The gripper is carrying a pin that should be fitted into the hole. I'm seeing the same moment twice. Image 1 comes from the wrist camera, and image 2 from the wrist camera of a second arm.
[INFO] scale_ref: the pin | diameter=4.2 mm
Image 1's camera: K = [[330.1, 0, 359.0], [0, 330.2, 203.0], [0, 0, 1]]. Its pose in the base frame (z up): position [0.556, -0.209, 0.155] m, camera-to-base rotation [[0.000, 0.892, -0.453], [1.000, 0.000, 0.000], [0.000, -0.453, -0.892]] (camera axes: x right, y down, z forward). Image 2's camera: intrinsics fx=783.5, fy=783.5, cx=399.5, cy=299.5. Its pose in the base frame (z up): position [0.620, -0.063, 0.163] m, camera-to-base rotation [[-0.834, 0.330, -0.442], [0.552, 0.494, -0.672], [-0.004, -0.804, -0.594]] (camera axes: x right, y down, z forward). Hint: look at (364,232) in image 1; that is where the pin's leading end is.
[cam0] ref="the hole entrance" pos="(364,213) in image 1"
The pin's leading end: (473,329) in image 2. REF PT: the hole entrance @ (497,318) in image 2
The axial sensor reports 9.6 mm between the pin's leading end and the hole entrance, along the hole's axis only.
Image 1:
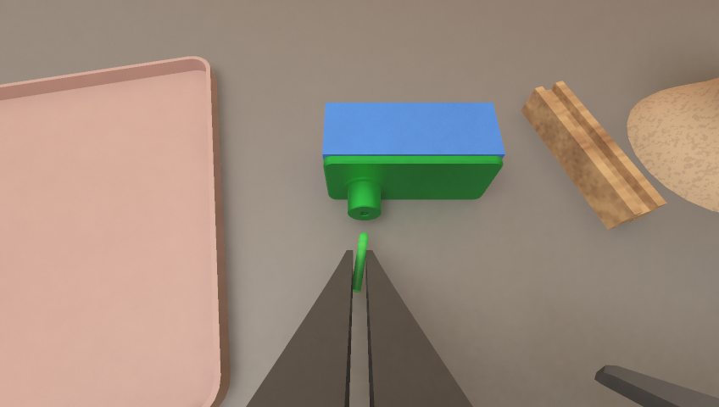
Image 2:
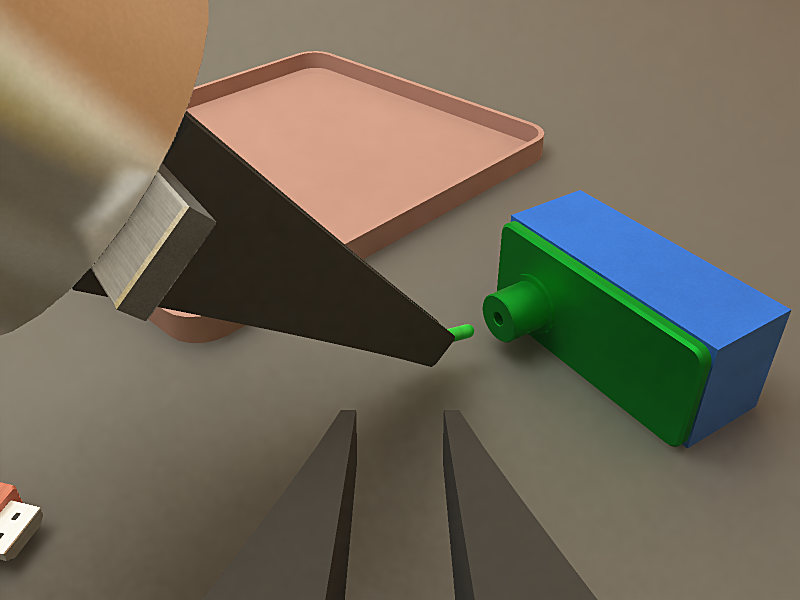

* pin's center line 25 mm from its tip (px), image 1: (356,286)
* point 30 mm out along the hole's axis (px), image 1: (364,277)
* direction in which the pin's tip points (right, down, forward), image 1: [0.14, -0.86, 0.50]
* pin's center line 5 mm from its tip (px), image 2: (458,333)
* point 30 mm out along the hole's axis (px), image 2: (418,353)
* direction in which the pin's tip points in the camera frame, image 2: [0.90, -0.21, 0.37]
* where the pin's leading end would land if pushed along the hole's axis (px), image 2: (497,318)
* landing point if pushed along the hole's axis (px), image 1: (364,213)
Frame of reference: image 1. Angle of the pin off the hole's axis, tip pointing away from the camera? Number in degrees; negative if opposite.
+3
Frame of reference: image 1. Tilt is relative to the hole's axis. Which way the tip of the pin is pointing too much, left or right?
It points too much to the right.
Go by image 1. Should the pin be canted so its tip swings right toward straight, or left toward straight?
Left
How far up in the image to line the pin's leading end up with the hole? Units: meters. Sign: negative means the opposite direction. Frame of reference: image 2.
0.000
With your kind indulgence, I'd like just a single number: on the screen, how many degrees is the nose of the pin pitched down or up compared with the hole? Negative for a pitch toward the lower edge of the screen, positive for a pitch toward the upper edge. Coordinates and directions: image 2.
-8°
